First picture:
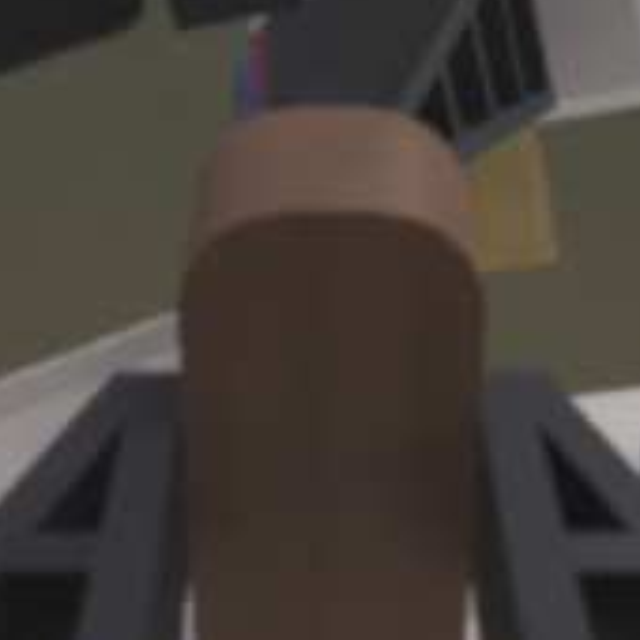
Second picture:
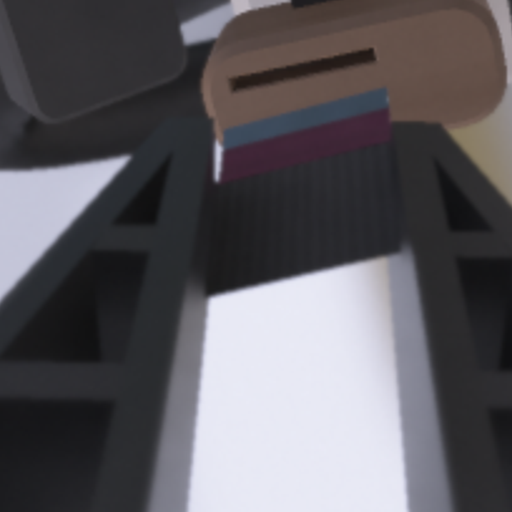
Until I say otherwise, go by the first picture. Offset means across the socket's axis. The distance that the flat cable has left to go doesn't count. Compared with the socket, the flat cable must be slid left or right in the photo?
Right
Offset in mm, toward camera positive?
-2.7 mm
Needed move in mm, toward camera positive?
2.7 mm
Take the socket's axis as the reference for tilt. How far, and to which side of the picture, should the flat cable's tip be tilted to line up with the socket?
10° to the right
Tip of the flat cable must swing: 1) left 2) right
2
